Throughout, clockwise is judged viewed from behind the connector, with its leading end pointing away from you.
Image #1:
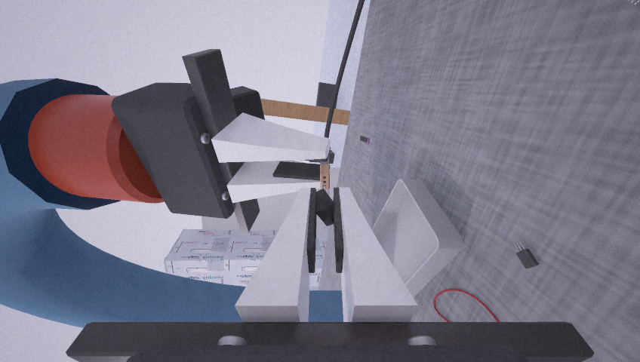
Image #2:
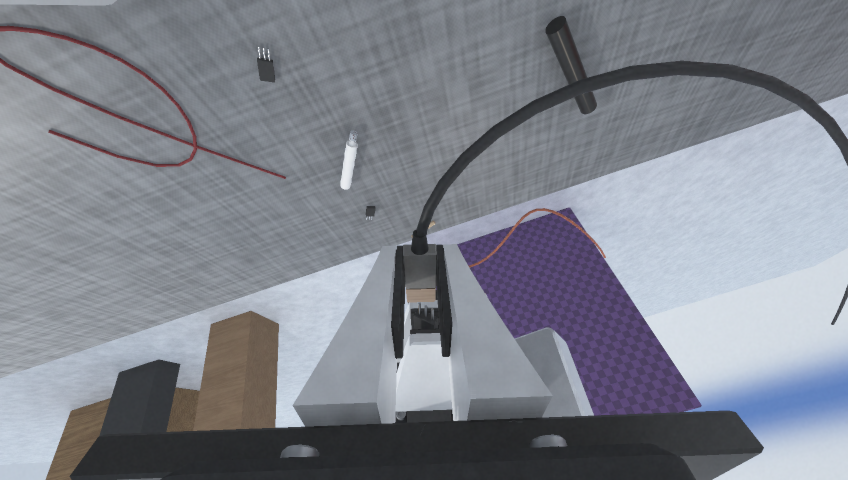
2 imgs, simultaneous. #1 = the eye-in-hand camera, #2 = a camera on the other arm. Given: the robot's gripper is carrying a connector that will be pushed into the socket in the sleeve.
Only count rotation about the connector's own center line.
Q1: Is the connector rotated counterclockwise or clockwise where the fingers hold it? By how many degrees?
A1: counterclockwise, 30 degrees
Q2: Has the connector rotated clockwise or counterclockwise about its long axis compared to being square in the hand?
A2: counterclockwise
